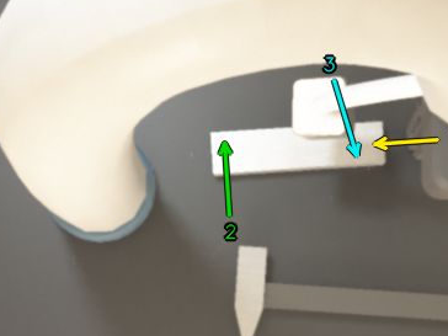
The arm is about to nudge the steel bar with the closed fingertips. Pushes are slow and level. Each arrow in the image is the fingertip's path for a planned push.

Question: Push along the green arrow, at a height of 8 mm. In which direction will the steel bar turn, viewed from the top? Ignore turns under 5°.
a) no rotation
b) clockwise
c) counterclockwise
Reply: b
